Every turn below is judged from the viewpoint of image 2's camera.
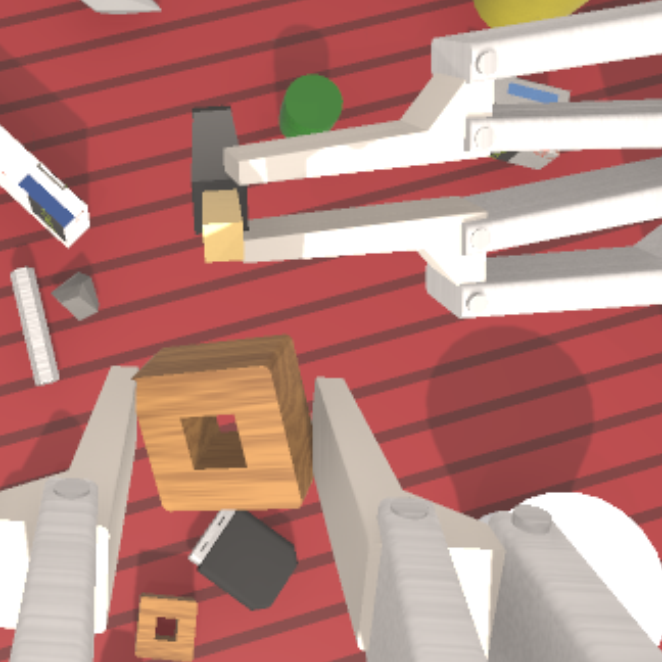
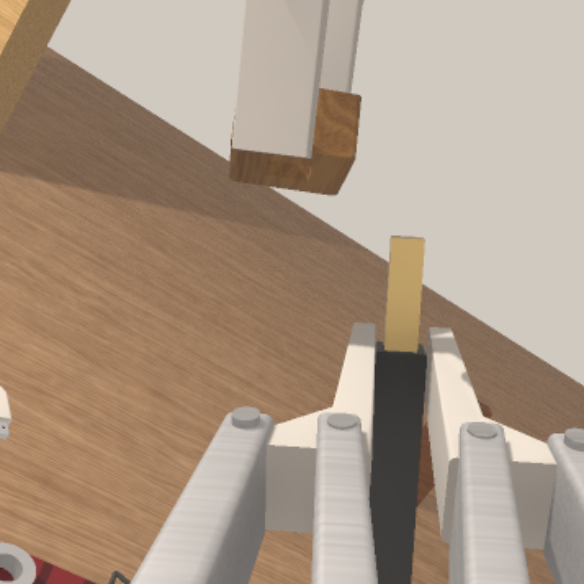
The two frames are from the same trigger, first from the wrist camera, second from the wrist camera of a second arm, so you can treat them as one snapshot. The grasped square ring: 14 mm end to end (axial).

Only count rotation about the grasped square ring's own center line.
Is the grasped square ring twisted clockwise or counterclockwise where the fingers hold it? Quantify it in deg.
clockwise, 18°
